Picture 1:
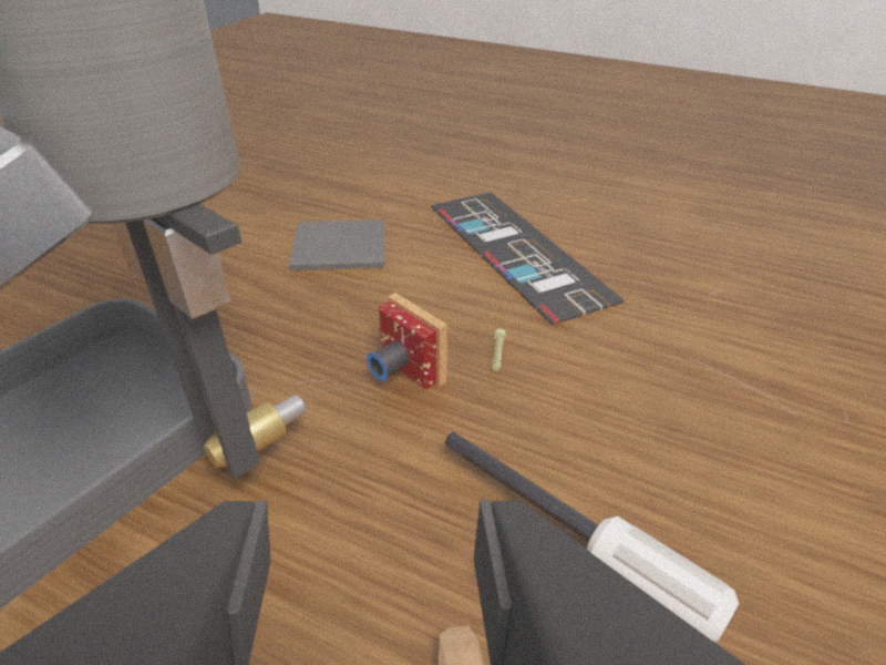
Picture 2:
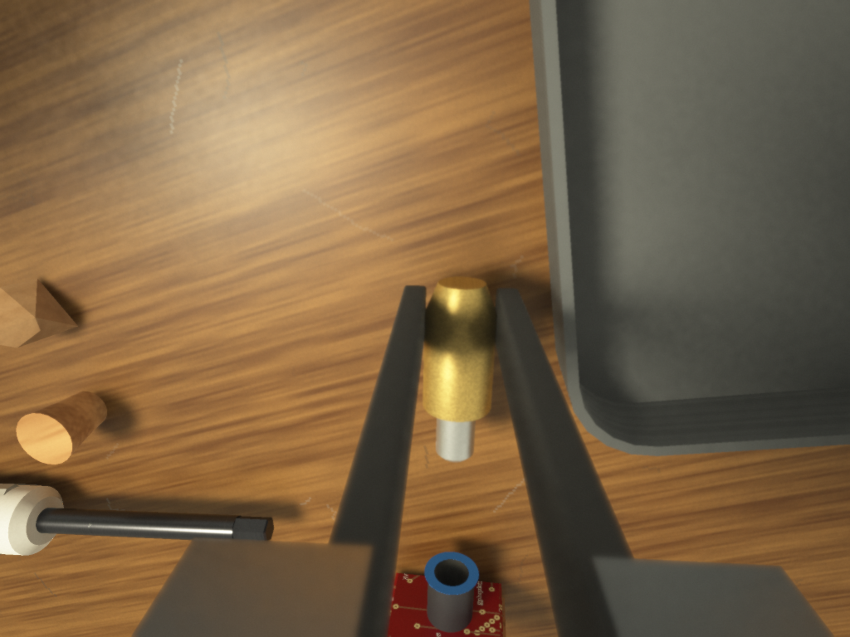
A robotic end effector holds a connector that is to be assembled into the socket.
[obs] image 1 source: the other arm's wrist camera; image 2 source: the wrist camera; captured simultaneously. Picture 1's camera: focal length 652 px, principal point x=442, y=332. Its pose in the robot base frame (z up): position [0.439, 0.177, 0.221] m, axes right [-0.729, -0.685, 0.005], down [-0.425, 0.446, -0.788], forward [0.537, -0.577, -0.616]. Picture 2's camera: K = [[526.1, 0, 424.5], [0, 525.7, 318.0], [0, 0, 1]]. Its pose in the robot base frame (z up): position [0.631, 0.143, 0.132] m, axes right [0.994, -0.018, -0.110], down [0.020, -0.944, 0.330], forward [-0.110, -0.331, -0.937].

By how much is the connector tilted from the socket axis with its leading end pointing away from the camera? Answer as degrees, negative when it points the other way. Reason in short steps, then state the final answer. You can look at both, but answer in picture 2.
Leading end at x=454, y=454
30 mm back along its center line: x=459, y=342
If it were straight, that would be at x=459, y=342
The difference has a component of 0.0 px farther from the camera
At about 1.64 px/mm, that's 0.0 / 1.64 = 0.0 mm
Its rear end leans asin(0.0 / 30) = 0° that way
So: 0
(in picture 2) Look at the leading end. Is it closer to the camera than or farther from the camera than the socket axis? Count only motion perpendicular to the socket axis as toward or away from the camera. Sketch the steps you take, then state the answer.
Picture 2: leading end at x=454, y=454, socket at x=451, y=572
Picture 1: leading end at x=302, y=402, socket at x=376, y=366
Let g be the gap along the axis, d the offset away from picture 2's camera, and s the offset to the right in picture 2
s ≈ -0.6 mm
In picture 2 it looks 26.3 mm out along the axis: 0.7 g + 0.71 d = 26.3
In picture 1 it looks -3.2 mm across the axis (down is positive): 0.7 d - 0.72 s = -3.2
Solving: g = 42.8 mm, d = -5.2 mm
So: closer
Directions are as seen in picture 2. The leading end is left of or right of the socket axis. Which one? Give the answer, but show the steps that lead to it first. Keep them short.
Leading end at x=454, y=454, socket at x=451, y=572
Gap along the axis ≈ 42.6 mm
Pushed straight in, it lands at x=448, y=587
Its miss has a component of 2.2 px left
Scale that way ≈ 3.59 px/mm
Offset = 2.2 / 3.59 = 0.6 mm
So: left
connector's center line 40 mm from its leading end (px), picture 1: x=220, y=451
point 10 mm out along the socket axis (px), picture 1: x=360, y=376
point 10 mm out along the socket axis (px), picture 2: x=452, y=544
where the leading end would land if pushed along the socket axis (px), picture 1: x=376, y=358
